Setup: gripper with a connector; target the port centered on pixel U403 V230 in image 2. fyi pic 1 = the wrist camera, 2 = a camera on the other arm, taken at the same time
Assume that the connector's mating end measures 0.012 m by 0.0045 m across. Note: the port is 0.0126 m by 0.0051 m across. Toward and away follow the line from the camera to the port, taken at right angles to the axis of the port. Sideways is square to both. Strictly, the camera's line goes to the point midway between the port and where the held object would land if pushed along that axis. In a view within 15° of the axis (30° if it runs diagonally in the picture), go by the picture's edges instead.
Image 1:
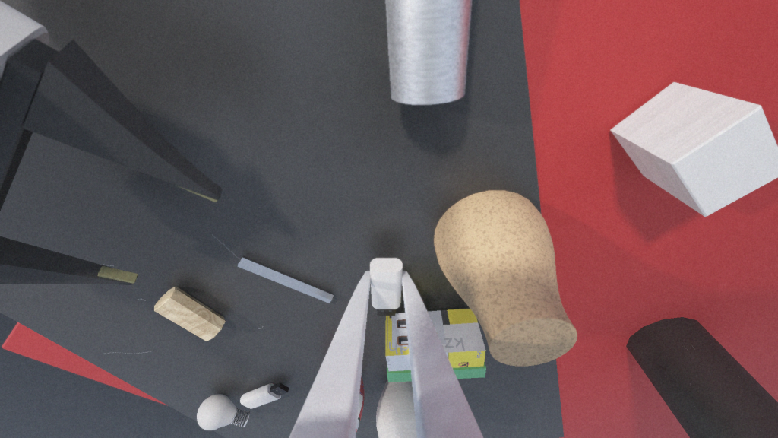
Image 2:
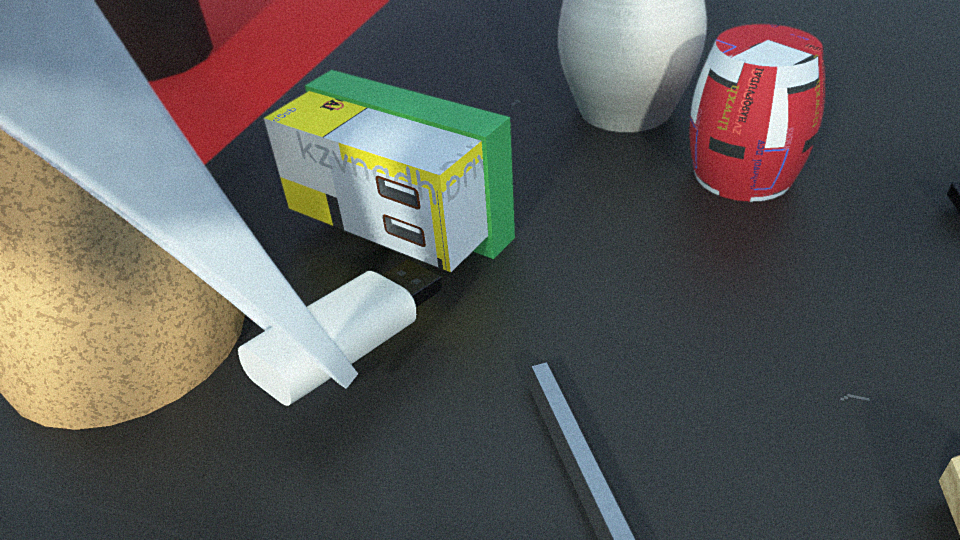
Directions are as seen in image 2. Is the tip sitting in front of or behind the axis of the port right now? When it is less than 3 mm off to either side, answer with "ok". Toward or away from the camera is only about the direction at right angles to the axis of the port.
in front
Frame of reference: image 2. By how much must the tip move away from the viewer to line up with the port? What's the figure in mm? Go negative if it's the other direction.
6.2
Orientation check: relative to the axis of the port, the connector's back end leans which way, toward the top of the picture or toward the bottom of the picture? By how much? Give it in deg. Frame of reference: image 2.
9 degrees up
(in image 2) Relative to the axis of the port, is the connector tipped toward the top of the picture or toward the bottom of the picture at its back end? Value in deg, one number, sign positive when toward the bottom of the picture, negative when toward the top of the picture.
-9
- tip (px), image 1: (386, 312)
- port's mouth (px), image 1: (407, 323)
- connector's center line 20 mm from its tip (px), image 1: (386, 295)
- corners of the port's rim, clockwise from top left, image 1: (397, 320), (416, 319), (417, 326), (398, 327)
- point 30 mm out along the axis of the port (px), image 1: (403, 293)
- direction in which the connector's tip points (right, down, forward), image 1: [0.00, 0.74, 0.67]
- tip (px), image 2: (425, 274)
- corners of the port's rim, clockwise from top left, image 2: (384, 216), (421, 229), (423, 245), (387, 231)
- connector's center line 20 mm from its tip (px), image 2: (366, 310)
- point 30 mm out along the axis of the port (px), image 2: (328, 295)
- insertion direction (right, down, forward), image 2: [0.55, -0.56, 0.61]
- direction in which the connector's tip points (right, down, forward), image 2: [0.65, -0.43, 0.63]
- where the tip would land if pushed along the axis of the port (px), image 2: (445, 255)
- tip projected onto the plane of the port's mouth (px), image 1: (387, 320)
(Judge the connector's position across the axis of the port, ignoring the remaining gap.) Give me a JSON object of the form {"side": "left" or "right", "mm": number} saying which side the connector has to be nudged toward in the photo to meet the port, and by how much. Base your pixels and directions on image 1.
{"side": "right", "mm": 12.9}
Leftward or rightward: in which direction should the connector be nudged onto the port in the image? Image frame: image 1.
Rightward
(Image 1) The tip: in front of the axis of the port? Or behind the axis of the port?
behind
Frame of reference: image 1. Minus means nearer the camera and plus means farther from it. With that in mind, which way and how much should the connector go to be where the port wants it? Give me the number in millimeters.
-4.7 mm
